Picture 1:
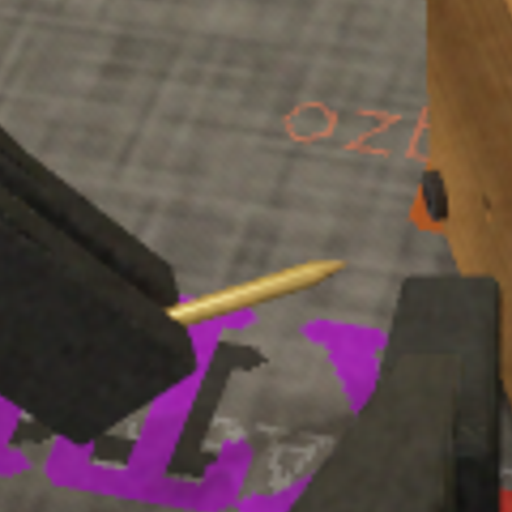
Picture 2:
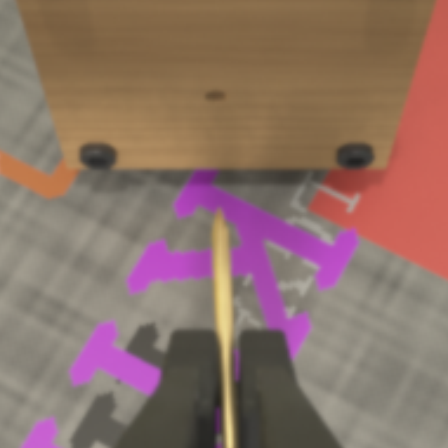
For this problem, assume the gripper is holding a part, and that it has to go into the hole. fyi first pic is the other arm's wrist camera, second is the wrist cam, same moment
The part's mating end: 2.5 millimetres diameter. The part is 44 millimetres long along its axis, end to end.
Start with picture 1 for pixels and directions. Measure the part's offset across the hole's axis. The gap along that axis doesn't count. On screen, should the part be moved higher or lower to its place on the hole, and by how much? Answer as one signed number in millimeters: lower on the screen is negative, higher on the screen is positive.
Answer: +2.5 mm
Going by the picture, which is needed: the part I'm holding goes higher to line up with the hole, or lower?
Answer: higher
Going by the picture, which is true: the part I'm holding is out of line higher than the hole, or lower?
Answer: lower
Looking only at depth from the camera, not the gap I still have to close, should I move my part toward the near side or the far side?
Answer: Toward the near side.
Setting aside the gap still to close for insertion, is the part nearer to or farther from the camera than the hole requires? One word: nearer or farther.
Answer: farther
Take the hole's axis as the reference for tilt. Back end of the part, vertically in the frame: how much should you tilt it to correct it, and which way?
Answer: 6.1°, up
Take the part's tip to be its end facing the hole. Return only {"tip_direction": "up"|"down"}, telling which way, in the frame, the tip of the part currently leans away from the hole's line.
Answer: {"tip_direction": "up"}
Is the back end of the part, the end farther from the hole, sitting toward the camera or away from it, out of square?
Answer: Away from it
